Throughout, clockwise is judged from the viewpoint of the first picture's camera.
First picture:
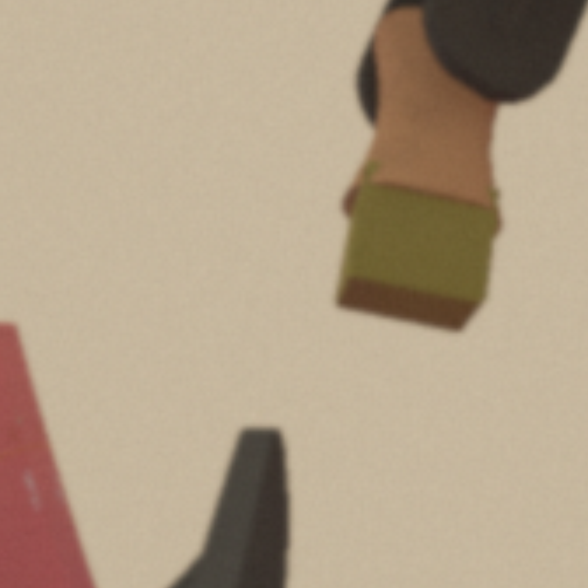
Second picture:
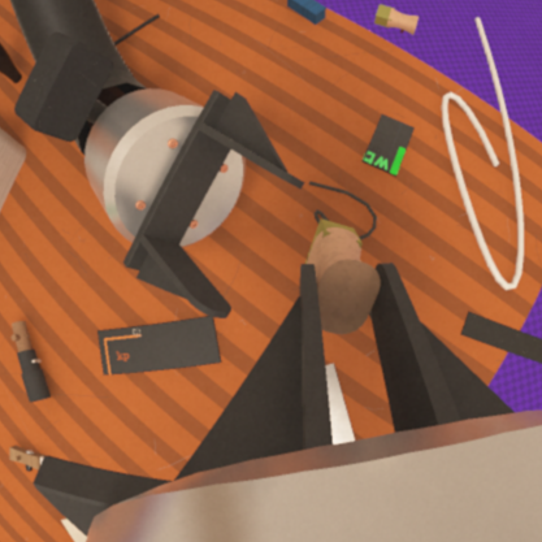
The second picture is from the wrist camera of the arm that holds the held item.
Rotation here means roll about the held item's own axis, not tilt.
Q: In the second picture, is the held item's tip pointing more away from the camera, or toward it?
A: away

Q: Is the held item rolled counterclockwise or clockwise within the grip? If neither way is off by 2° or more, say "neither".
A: counterclockwise
